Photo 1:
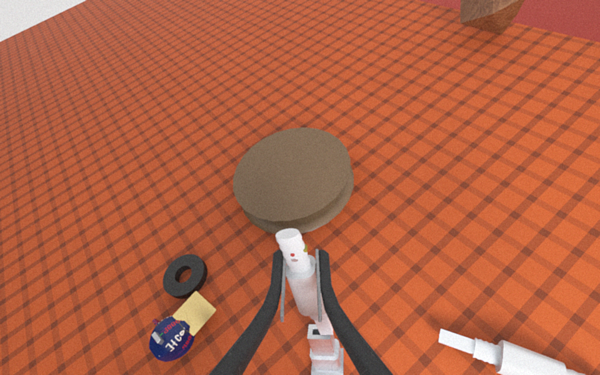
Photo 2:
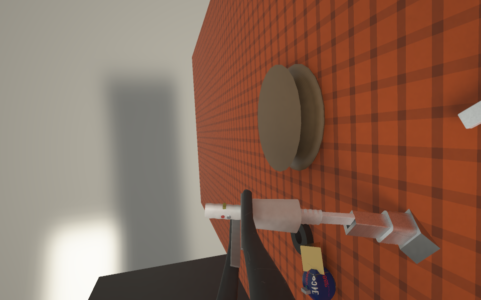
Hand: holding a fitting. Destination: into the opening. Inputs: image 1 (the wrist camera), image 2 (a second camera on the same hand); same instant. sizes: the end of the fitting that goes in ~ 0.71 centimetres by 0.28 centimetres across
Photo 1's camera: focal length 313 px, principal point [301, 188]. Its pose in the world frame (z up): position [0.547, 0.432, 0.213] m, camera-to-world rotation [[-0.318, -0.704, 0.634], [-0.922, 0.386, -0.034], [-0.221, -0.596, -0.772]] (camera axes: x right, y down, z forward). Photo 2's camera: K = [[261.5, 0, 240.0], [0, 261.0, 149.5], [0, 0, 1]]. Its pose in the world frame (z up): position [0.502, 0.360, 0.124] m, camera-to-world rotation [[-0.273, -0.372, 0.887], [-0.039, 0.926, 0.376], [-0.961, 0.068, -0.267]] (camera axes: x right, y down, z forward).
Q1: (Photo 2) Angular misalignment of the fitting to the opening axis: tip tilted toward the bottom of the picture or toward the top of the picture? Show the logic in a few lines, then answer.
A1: Tip at [352, 219]
50 mm back along its center line: [258, 213]
If it were straight, that would be at [259, 208]
The difference has a component of 5.2 px toward the bottom of the picture
At about 1.98 px/mm, that's 5.2 / 1.98 = 2.6 mm
Its back end leans asin(2.6 / 50) = 3° that way, so its tip points toward the top of the picture
Answer: up
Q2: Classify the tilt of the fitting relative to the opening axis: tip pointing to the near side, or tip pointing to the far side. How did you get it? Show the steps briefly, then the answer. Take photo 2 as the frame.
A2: If it were straight, the fitting would be seen about 62° from end-on
It's seen about 64° from end-on
Its back end leans 64 - 62 = 2° to the far side, so its tip points to the near side
Answer: near side
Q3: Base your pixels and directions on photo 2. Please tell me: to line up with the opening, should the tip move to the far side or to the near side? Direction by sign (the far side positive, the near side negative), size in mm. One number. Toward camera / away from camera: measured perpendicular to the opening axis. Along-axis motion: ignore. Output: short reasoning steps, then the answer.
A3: Photo 2: tip at [352, 219], opening at [349, 222]
Photo 1: tip at [326, 332], opening at [319, 331]
Let g be the gap along the axis, d the offset away from photo 2's camera, and s the offset downward in photo 2
s ≈ -1.9 mm
In photo 2 it looks -1.5 mm out along the axis: 0.89 g + 0.46 d = -1.5
In photo 1 it looks 3.8 mm across the axis (right is positive): -0.59 d - 0.81 s = 3.8
Solving: g = 0.3 mm, d = -3.8 mm
Answer: 3.8
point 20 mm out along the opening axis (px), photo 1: [313, 310]
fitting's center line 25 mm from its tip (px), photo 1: [316, 306]
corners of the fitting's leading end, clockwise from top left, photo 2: [353, 213], [355, 218], [350, 225], [348, 220]
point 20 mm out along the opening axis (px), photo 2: [313, 218]
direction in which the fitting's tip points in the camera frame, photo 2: [1.00, 0.07, 0.05]
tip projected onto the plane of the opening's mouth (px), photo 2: [352, 219]
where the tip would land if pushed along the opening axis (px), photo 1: [327, 332]
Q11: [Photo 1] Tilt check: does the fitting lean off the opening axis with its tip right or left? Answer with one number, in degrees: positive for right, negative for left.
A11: 4
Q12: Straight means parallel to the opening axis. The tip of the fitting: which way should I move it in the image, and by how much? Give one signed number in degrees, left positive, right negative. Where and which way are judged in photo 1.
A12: 4°
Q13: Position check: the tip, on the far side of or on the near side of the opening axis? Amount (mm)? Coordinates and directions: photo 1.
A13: near side, 2.0 mm
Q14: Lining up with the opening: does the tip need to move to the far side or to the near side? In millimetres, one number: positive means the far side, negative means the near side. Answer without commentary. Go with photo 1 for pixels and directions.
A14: 2.0
